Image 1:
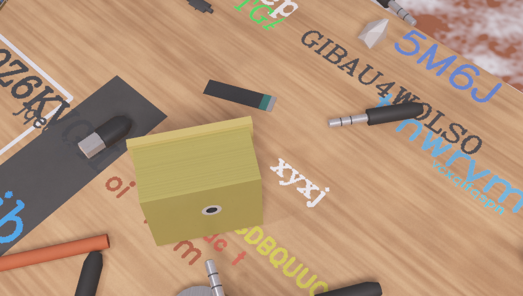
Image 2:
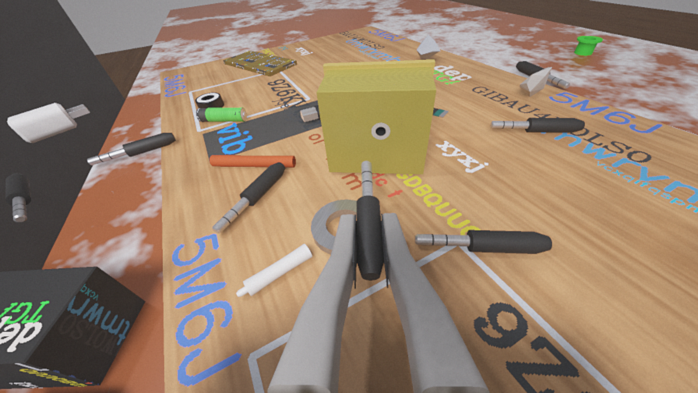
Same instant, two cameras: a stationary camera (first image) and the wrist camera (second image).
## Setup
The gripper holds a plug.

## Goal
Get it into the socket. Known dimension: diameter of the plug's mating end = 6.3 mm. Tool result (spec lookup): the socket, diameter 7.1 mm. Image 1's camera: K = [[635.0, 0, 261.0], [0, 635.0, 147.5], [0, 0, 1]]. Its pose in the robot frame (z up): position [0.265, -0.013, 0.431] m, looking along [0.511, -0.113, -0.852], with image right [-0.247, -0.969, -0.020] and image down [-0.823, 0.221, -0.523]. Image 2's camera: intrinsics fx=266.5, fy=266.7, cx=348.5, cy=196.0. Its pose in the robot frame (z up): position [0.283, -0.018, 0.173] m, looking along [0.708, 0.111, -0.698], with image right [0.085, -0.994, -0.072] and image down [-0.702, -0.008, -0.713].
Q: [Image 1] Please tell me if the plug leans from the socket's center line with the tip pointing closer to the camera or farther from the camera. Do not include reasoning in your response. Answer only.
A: Closer
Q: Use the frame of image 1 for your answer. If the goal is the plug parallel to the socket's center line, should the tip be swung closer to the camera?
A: No
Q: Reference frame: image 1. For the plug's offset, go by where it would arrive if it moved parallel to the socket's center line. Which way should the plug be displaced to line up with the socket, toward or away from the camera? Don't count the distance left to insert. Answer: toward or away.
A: toward
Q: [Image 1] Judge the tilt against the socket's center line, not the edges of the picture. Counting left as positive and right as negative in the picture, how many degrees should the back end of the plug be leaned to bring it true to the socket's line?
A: 5.8°
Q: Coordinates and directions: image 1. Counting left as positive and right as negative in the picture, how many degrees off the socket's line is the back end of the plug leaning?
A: -5.8°
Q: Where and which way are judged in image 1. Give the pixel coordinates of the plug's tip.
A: [208, 260]
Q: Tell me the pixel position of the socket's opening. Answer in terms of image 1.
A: [211, 210]
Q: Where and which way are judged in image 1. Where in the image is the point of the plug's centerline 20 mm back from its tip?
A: [218, 292]
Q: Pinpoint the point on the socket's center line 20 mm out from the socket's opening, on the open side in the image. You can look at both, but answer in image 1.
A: [217, 239]
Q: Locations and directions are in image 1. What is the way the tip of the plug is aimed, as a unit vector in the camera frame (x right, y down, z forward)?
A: [-0.31, -0.85, 0.42]
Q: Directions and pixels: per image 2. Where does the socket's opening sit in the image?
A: [380, 131]
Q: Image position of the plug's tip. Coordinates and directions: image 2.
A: [366, 163]
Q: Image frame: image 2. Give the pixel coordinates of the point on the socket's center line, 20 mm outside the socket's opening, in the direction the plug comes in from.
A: [379, 148]
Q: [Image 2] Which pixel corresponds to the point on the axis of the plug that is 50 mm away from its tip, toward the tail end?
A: [369, 235]
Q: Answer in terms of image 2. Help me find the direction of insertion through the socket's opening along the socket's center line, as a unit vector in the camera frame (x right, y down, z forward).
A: [0.12, -0.70, 0.70]
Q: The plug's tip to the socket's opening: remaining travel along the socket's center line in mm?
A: 30 mm
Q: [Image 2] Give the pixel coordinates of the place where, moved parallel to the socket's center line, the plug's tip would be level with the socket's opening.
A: [369, 136]
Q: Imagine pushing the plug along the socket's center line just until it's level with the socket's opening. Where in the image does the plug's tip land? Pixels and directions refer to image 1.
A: [200, 215]
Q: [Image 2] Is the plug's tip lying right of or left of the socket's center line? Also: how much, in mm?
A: Left, 7 mm
